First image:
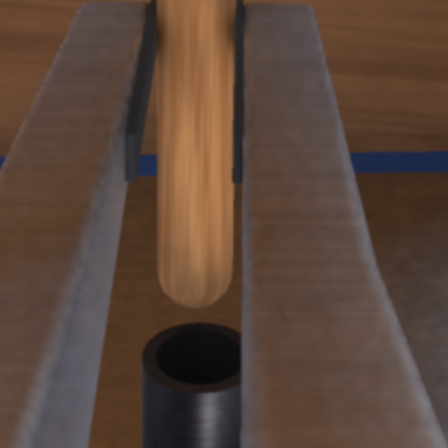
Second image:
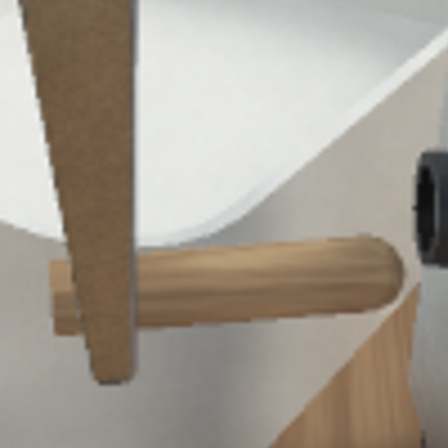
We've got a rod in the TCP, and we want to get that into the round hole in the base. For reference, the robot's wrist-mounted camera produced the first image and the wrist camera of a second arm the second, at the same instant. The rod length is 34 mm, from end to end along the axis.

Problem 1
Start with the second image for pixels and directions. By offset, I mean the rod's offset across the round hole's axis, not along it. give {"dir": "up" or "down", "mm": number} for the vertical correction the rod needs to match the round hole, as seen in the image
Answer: {"dir": "up", "mm": 5.9}

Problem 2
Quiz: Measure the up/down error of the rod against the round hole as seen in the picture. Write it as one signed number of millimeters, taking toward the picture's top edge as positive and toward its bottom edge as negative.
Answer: -5.9 mm

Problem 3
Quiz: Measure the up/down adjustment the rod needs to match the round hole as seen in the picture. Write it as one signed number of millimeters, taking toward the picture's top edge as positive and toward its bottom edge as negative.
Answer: +5.9 mm

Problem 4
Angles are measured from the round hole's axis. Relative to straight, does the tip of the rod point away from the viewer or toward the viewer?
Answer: toward

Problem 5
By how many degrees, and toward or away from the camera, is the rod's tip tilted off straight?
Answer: 3 degrees, toward the camera.

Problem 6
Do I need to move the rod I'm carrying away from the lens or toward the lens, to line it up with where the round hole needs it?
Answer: I need to move it toward the lens.

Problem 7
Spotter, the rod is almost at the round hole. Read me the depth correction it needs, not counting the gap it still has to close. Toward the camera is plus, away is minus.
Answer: +3.3 mm

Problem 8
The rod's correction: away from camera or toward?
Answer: Toward the camera.

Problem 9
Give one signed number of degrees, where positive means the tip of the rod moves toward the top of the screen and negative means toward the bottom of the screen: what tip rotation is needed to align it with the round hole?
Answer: -5

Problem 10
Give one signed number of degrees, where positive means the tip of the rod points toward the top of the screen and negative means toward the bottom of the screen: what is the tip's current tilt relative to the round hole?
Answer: 5

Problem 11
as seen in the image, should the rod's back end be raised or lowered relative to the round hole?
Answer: it should be raised.
